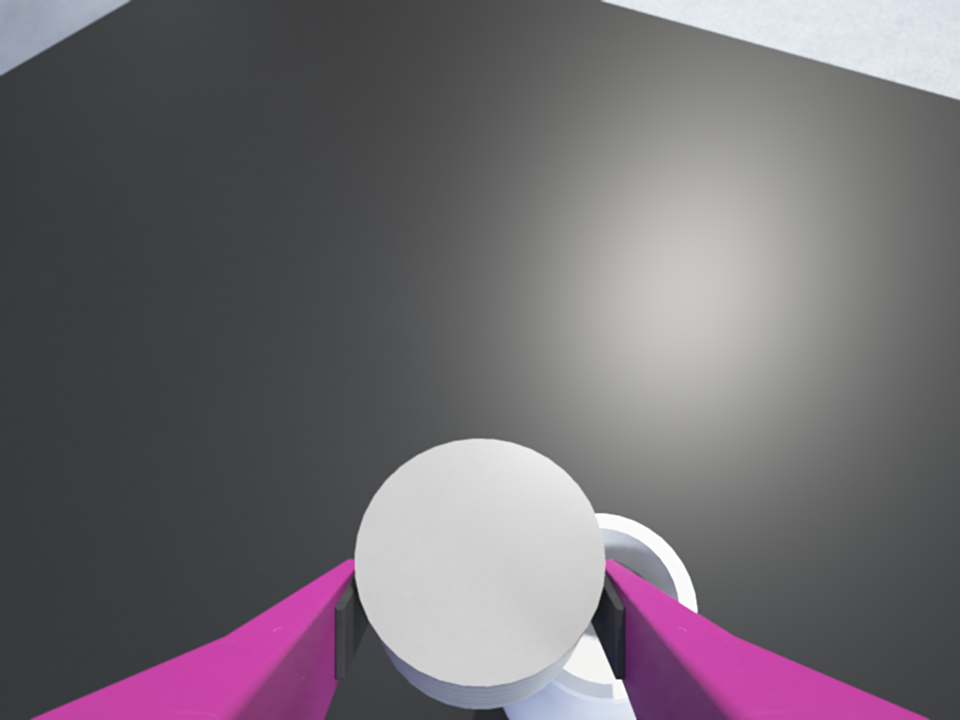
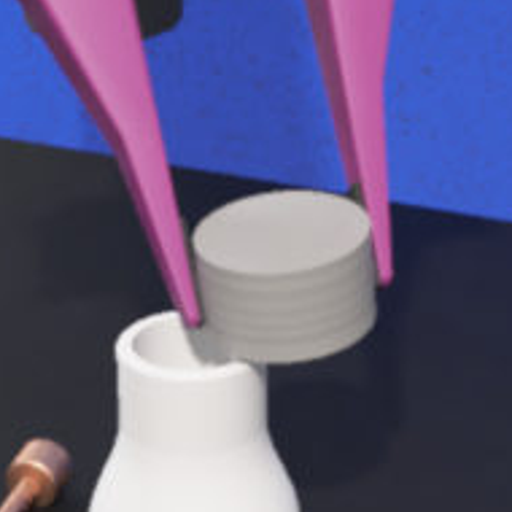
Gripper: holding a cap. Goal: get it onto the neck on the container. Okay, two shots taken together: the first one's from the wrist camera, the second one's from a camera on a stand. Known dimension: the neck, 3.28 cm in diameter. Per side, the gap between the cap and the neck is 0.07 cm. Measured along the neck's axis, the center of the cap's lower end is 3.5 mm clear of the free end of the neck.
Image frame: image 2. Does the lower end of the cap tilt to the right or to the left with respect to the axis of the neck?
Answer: right

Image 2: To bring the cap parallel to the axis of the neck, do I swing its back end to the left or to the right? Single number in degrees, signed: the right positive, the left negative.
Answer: 5

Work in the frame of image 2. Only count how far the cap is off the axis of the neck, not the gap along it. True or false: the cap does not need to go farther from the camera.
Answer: True

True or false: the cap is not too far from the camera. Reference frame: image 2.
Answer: False

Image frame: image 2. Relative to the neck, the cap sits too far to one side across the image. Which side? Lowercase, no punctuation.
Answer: right

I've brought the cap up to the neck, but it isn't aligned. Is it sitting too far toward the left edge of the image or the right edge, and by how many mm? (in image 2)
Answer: The right edge, 21 mm

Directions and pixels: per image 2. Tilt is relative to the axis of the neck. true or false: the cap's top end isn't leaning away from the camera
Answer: true

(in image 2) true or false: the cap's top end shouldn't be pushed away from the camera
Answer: false
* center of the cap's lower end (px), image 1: (480, 590)
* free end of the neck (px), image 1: (602, 600)
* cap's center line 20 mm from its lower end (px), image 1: (480, 551)
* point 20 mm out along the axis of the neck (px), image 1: (609, 567)
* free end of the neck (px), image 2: (191, 342)
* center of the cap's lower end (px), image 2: (289, 319)
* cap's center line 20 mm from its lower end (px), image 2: (281, 236)
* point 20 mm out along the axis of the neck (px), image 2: (190, 257)
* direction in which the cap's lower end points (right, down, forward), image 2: [0.12, 0.78, 0.62]
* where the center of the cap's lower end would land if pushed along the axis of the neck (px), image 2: (289, 334)
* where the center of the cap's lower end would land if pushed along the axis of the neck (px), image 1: (481, 595)
